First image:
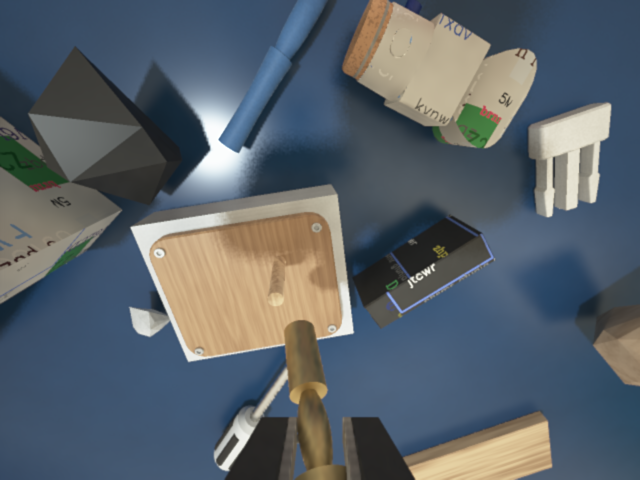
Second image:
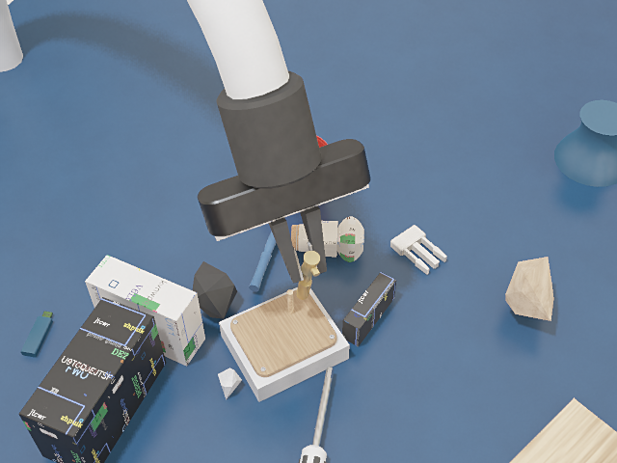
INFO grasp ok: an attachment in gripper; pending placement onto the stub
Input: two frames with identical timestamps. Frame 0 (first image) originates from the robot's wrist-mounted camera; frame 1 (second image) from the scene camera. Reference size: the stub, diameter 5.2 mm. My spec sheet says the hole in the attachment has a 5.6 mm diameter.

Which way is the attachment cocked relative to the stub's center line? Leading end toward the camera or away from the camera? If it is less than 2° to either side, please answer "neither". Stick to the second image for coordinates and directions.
away
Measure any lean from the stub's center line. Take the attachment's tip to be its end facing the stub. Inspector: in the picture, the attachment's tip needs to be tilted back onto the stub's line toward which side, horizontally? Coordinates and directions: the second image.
Right
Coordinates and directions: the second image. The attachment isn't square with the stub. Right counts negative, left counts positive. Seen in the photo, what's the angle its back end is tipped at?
-8°
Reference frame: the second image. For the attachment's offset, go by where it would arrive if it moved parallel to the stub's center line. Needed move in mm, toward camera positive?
-6.1 mm
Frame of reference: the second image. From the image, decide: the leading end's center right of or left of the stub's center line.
right
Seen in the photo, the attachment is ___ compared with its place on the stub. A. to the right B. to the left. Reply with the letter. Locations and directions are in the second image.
A
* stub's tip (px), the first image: [275, 299]
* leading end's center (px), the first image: [299, 330]
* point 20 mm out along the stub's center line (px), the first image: [271, 343]
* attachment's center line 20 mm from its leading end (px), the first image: [308, 389]
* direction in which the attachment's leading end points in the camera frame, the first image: [-0.18, -0.51, 0.84]
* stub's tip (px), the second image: [289, 292]
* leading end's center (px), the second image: [302, 294]
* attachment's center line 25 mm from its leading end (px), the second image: [306, 278]
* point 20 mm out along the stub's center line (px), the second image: [289, 277]
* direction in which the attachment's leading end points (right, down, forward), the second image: [-0.13, 0.55, 0.83]
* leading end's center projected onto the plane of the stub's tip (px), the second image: [302, 298]
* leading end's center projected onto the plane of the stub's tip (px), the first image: [298, 320]
